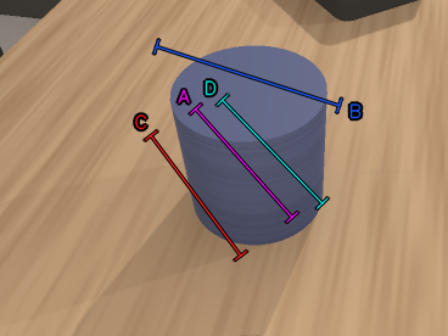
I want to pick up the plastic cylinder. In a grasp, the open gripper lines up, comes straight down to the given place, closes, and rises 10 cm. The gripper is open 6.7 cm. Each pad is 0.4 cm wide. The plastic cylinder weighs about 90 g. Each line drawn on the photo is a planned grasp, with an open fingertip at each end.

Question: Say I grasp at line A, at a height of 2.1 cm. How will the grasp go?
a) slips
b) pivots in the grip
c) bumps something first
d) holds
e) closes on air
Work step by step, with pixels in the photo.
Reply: Open fingertips: (195, 109) and (292, 217)
Way in: clear.
The fingers overlap it by 2.9 cm from their tips.
Width at the pads: 4.9 cm
Once gripped, the pads press on it about 5° from head-on.
Weight: about 90 g
Center of mass: (253, 145), 0.6 cm horizontally from the middle of where it's gripped
The pads can hold that.
Answer: d
